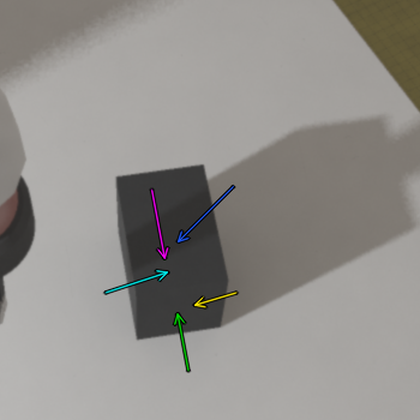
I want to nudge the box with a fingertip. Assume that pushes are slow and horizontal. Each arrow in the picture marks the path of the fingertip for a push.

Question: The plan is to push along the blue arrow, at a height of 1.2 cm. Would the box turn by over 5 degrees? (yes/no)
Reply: yes
